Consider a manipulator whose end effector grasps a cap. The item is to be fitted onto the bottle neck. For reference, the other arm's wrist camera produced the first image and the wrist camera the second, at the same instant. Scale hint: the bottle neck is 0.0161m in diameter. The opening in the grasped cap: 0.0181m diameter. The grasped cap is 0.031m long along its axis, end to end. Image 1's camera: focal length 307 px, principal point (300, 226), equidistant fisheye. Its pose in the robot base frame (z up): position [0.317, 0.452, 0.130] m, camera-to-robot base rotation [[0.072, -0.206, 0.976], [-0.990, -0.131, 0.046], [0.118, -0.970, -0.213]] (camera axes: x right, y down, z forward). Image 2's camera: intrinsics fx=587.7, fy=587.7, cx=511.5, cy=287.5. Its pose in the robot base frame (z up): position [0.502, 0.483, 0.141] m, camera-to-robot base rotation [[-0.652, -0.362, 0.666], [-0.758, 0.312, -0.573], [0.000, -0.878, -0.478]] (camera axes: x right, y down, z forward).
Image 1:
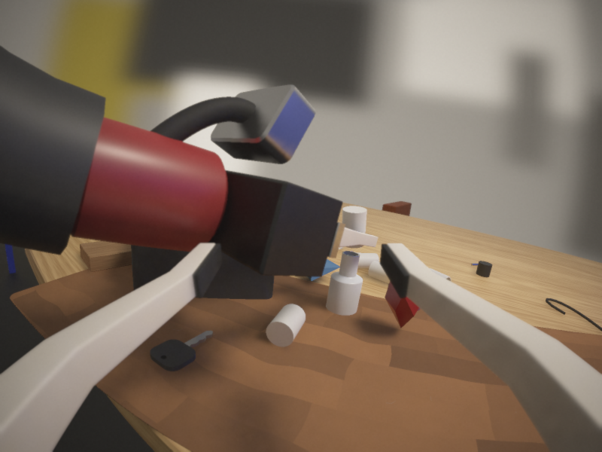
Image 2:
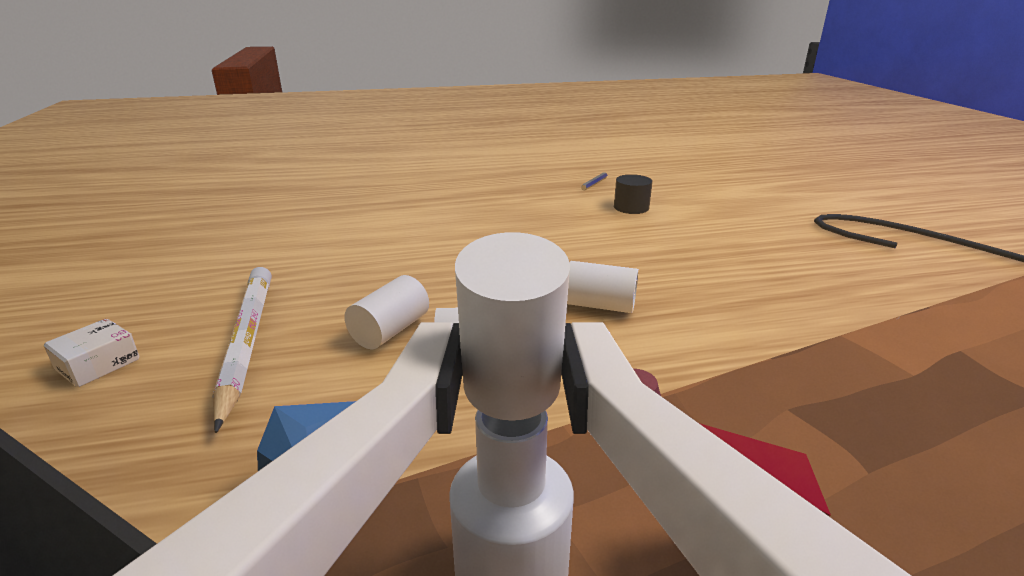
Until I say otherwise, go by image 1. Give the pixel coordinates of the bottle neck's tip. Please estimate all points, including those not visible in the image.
(351, 253)
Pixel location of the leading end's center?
(352, 243)
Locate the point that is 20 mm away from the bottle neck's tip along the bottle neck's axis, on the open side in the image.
(354, 231)
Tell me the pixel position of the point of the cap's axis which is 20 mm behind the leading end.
(354, 222)
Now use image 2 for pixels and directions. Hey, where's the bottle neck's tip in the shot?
(511, 416)
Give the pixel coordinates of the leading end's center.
(511, 382)
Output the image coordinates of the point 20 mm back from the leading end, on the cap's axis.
(512, 311)
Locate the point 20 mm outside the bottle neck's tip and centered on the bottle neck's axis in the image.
(511, 340)
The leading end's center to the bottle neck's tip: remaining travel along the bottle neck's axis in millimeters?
9.2 mm
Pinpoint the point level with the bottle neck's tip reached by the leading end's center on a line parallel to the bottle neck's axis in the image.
(511, 416)
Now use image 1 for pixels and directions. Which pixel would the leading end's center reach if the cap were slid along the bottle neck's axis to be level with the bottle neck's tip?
(351, 253)
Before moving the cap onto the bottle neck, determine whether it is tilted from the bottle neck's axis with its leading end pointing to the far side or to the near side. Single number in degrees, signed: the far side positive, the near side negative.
9
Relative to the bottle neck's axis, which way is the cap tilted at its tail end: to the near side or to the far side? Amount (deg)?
near side, 9°
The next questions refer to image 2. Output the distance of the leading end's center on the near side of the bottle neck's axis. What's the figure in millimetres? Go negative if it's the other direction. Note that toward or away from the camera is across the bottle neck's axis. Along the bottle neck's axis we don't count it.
0.0
